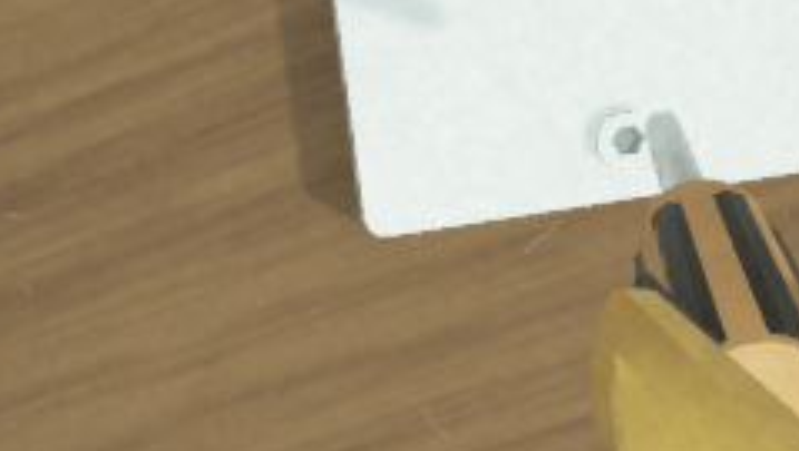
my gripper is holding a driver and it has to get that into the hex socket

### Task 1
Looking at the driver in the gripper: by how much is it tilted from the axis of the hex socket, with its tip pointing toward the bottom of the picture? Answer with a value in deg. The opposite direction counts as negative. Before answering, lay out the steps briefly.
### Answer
Tip at (661, 125)
50 mm back along its center line: (695, 223)
If it were straight, that would be at (790, 138)
The difference has a component of 97.2 px toward the bottom of the picture
At about 8.52 px/mm, that's 97.2 / 8.52 = 11.4 mm
Its tail end leans asin(11.4 / 50) = 13° that way, so its tip points toward the top of the picture
Final answer: -13

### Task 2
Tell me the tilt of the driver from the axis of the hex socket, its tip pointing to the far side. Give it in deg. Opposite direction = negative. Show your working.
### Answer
Tip at (661, 125)
50 mm back along its center line: (695, 223)
If it were straight, that would be at (790, 138)
The difference has a component of 67.9 px to the near side
At about 8.78 px/mm, that's 67.9 / 8.78 = 7.7 mm
Its tail end leans asin(7.7 / 50) = 9° that way, so its tip points to the far side
Final answer: 9

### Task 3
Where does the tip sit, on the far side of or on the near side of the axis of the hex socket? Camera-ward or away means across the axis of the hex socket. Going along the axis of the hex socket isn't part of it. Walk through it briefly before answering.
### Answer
Tip at (661, 125), hex socket at (627, 140)
Gap along the axis ≈ 26.1 mm
Pushed straight in, it lands at (614, 121)
Its miss has a component of 16.7 px to the near side
Scale that way ≈ 6.07 px/mm
Offset = 16.7 / 6.07 = 2.8 mm
Final answer: near side

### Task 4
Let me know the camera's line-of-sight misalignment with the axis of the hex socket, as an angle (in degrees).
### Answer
15°

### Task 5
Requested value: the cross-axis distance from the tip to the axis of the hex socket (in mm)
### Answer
4.0 mm

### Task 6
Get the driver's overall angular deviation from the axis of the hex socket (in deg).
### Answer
16°
